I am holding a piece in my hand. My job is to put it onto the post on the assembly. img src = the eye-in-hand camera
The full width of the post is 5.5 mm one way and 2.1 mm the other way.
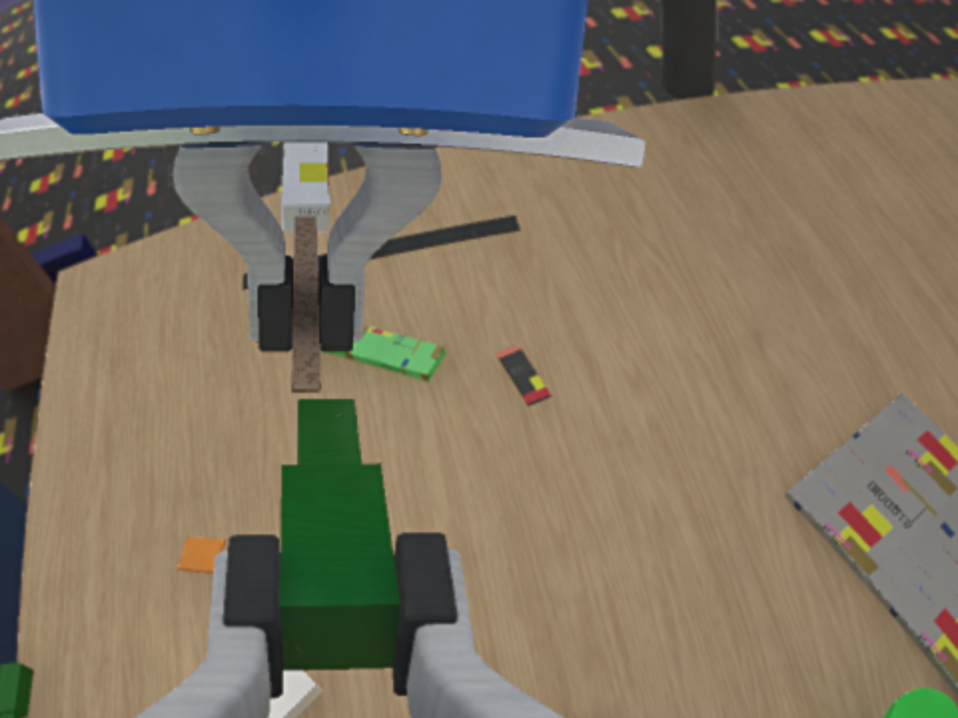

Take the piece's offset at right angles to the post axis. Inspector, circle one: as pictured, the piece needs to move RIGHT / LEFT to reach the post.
Left
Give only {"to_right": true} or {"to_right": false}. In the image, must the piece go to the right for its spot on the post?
{"to_right": false}
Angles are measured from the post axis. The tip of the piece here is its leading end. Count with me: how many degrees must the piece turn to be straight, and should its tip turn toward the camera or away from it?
9 degrees, toward the camera.
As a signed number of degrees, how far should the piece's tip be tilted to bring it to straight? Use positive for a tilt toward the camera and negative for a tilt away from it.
+9°
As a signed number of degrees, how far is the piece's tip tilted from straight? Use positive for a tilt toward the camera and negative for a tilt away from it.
-9°
